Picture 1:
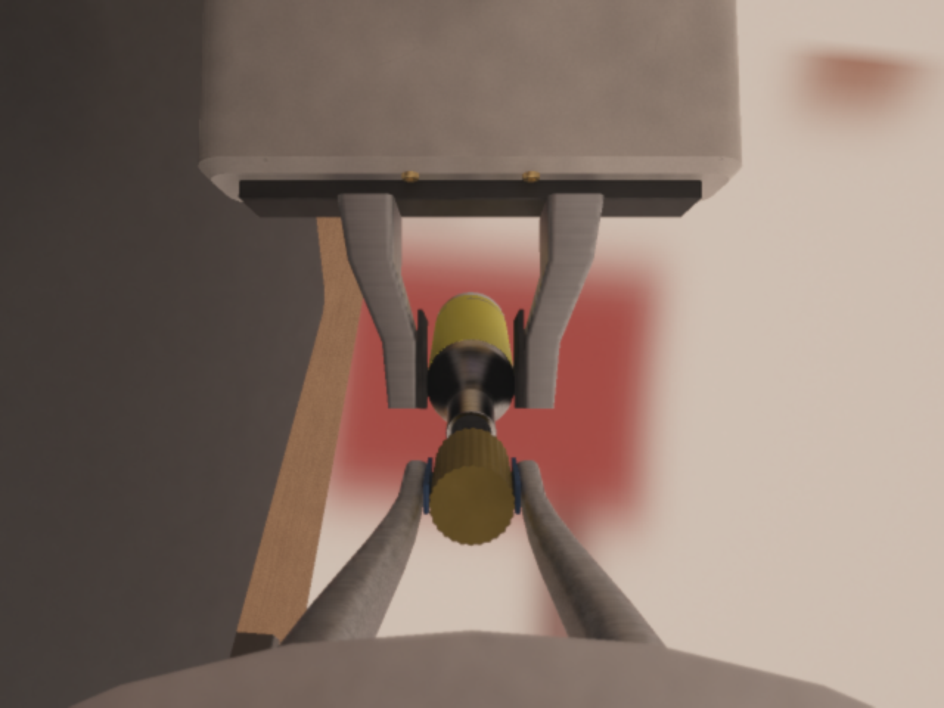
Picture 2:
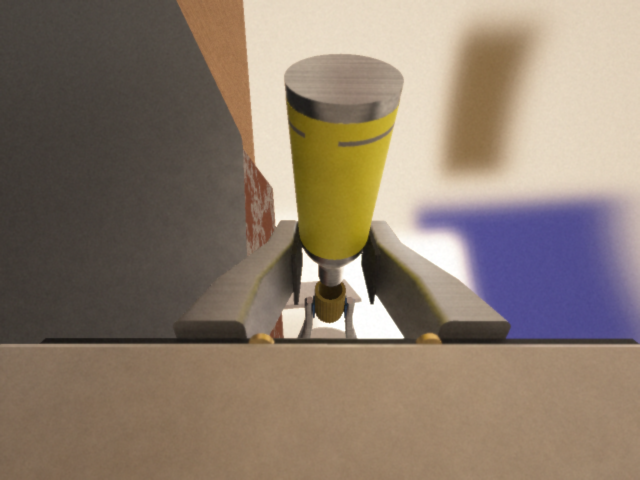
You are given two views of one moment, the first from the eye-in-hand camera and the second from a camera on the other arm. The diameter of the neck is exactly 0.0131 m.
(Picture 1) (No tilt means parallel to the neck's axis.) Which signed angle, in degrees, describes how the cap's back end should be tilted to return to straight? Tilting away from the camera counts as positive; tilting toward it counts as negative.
+7.6°

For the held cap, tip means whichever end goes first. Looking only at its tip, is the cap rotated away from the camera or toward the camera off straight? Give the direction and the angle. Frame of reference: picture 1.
Away from the camera, 7.6°

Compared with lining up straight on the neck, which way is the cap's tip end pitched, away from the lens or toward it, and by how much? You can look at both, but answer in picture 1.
Away from the lens, 7.6°
